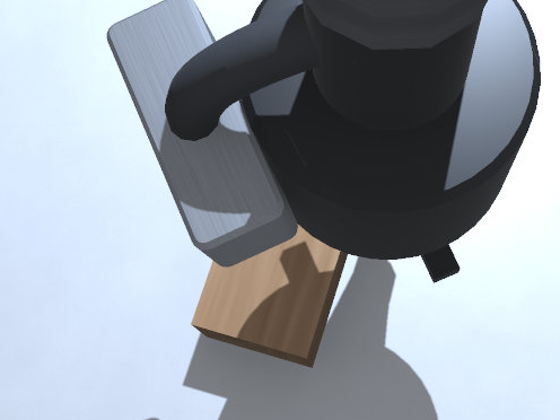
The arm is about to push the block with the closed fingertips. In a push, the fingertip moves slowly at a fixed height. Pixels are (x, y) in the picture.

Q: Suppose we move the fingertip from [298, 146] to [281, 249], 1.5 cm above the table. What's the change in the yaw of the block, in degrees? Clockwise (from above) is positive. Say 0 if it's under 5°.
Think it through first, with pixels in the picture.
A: In the picture, it goes mostly down.
The center of mass is at [275, 282].
The push's line passes through the center of mass.
Pushing down, through the center of mass, slides it with almost no turn.
Answer: 0
